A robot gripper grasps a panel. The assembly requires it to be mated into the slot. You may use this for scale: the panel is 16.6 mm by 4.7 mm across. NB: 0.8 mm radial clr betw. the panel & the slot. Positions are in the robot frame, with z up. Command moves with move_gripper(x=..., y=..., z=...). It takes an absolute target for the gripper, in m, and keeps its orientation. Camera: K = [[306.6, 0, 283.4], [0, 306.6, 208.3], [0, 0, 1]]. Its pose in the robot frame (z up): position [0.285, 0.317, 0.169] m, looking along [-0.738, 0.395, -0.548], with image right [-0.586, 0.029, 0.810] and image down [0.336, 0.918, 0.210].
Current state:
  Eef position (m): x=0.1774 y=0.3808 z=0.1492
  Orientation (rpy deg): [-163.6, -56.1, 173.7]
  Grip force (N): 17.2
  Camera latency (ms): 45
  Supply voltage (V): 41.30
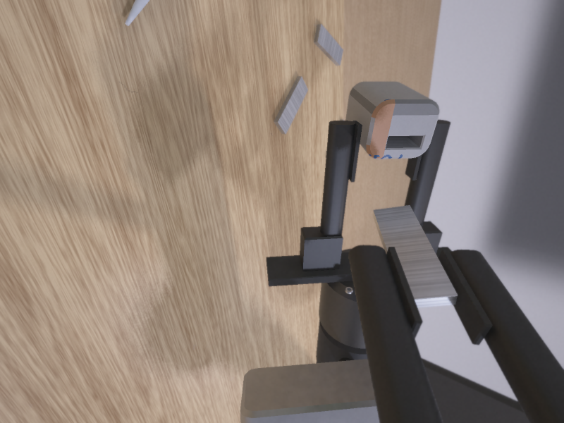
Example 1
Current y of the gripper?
0.3808 m
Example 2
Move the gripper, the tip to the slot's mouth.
move_gripper(x=0.1539, y=0.3531, z=0.1453)
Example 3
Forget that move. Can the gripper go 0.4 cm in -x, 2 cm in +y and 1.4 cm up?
move_gripper(x=0.1734, y=0.4008, z=0.1632)
